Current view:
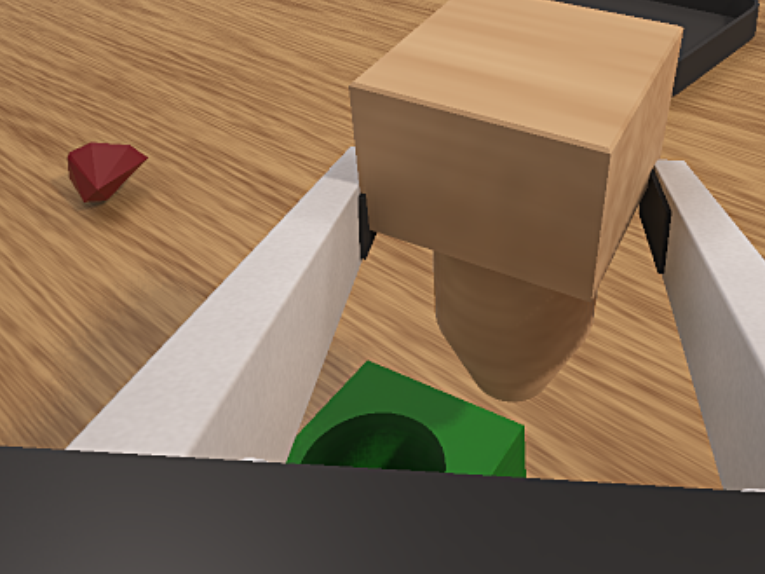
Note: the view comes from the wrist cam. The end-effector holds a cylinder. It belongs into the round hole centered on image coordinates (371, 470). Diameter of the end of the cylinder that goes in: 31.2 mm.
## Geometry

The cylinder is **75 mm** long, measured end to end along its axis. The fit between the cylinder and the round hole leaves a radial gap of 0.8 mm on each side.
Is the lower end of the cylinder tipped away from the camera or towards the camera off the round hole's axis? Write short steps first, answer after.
If it were straight, the cylinder would be seen about 45° from end-on
It's seen about 39° from end-on
Its upper end leans 45 - 39 = 6° towards the camera, so its lower end points away from the camera
Final answer: away
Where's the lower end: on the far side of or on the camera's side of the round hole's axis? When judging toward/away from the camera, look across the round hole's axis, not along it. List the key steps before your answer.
Lower end at (511, 369), round hole at (371, 470)
Gap along the axis ≈ 22.4 mm
Pushed straight in, it lands at (514, 440)
Its miss has a component of 9.8 px away from the camera
Scale that way ≈ 3.68 px/mm
Offset = 9.8 / 3.68 = 2.7 mm
Final answer: far side
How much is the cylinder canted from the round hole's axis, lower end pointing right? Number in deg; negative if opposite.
-3
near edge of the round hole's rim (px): (372, 538)
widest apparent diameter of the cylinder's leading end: 79 px
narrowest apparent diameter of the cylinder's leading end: 63 px
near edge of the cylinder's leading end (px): (517, 401)
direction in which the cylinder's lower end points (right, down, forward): [-0.01, 0.80, 0.60]
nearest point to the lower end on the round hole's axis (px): (357, 399)
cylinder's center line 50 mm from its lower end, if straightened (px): (502, 166)
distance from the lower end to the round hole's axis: 32.4 mm
